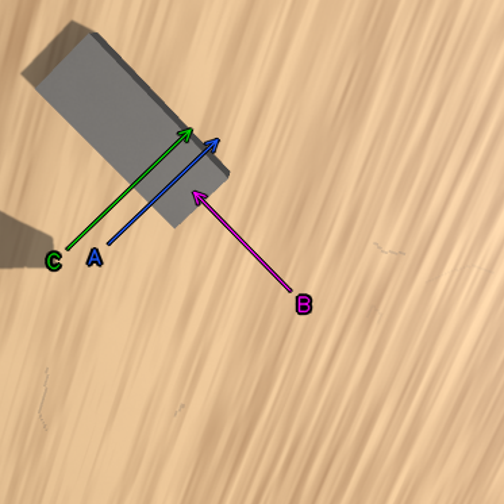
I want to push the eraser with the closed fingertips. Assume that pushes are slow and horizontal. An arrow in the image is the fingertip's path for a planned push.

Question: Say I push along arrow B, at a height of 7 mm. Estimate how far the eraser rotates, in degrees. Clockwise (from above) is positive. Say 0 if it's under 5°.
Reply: 0
